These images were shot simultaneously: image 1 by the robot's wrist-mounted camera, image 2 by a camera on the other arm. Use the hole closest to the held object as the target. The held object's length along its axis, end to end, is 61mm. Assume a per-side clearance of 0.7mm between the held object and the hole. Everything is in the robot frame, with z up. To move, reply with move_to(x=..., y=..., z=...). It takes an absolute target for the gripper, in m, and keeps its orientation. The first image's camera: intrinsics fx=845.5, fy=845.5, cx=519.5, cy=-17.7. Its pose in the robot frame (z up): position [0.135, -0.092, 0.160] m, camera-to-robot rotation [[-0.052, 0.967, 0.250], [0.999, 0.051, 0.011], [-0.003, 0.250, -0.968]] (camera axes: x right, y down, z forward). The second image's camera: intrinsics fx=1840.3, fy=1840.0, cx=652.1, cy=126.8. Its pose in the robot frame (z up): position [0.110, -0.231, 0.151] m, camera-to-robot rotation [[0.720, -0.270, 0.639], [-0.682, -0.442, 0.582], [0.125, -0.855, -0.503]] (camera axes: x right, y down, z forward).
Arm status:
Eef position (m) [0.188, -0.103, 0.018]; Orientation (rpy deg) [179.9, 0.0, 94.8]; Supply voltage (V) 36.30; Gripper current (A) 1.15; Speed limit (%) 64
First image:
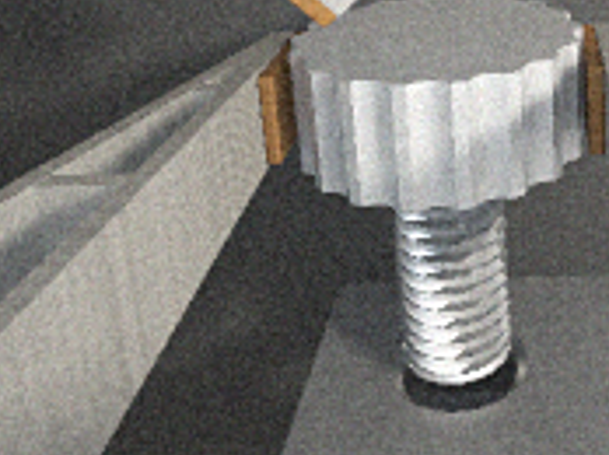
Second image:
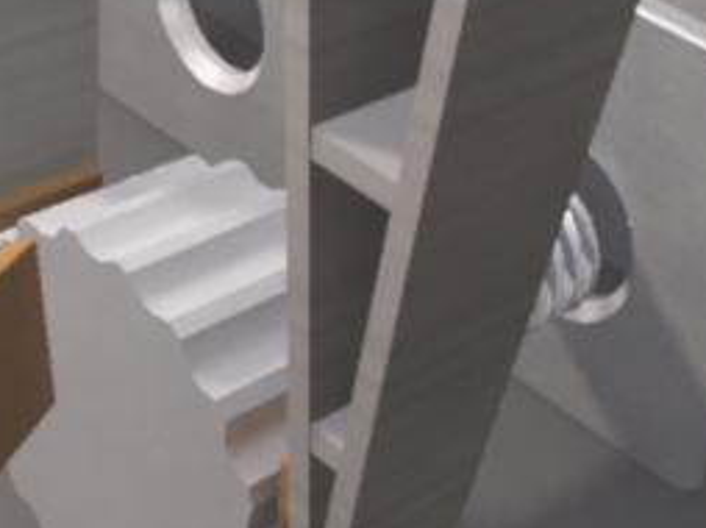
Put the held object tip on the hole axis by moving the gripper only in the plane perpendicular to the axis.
move_to(x=0.188, y=-0.103, z=0.018)
